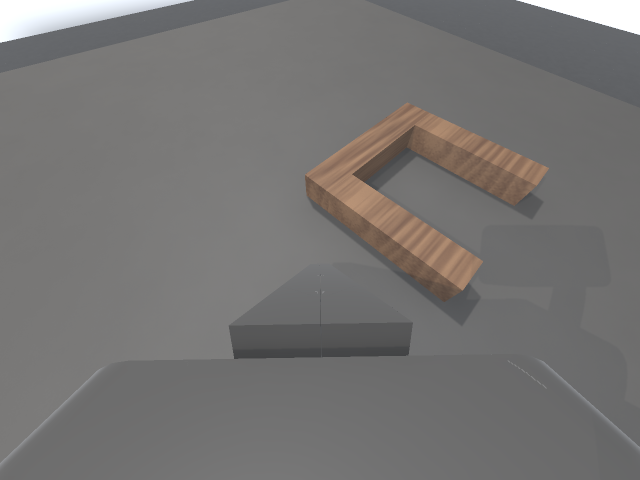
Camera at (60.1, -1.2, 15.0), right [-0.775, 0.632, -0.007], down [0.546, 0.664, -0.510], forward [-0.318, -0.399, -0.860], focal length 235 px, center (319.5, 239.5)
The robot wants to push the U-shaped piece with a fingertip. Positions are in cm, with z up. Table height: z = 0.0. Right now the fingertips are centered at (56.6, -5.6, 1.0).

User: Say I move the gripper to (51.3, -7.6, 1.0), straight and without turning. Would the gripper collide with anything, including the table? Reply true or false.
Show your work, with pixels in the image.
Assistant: Path of the gripper's tip: (320, 275) to (359, 213)
Height above the table: 1.0 cm to 1.0 cm
After 4.0 cm, a finger hits the U-shaped piece at (357, 218).
Answer: true

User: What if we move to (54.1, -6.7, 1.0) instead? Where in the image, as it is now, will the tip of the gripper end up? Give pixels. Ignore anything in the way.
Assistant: (339, 243)

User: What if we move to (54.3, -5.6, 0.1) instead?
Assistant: (345, 260)

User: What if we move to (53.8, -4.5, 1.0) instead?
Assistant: (363, 263)

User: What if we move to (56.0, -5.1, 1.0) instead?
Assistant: (331, 276)
